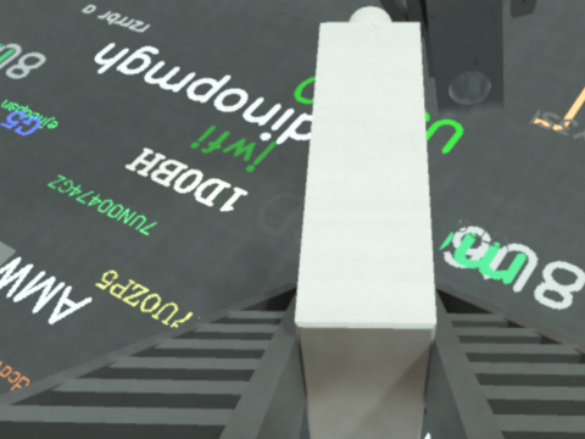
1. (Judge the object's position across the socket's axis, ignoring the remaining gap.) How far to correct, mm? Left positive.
-17.7 mm
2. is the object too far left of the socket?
yes
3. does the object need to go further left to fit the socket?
no
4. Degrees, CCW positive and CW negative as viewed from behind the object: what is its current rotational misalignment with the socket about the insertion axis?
-10°
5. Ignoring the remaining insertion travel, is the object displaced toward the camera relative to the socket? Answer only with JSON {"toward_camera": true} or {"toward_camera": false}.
{"toward_camera": false}
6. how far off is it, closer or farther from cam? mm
farther, 2.1 mm
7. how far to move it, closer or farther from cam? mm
closer, 2.1 mm
